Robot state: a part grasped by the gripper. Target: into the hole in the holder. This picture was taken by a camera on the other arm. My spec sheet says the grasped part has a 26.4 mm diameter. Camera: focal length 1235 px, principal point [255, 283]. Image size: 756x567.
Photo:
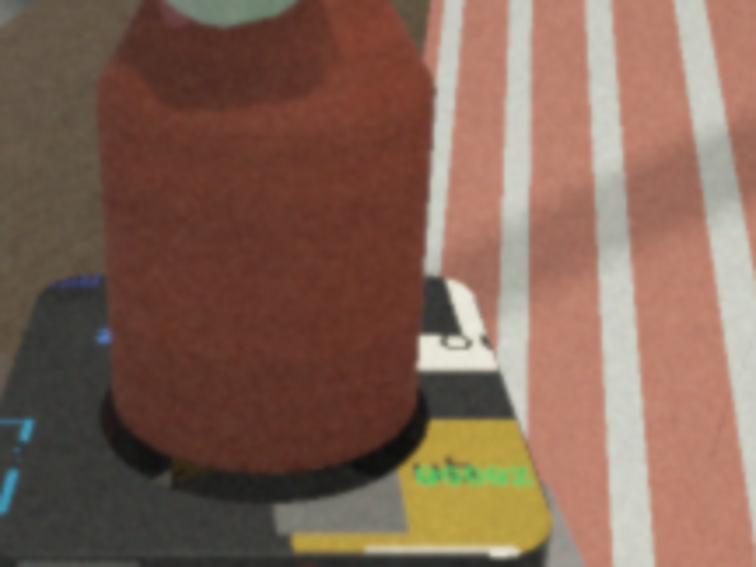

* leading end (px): [264, 391]
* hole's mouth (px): [264, 406]
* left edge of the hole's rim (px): [100, 406]
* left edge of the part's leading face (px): [120, 390]
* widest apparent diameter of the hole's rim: 330 px
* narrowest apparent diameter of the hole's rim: 173 px
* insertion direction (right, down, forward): [0.00, 0.90, 0.43]
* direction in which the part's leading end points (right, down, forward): [0.00, 0.90, 0.43]
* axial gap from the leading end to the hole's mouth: 1.6 mm
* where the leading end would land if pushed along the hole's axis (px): [264, 406]
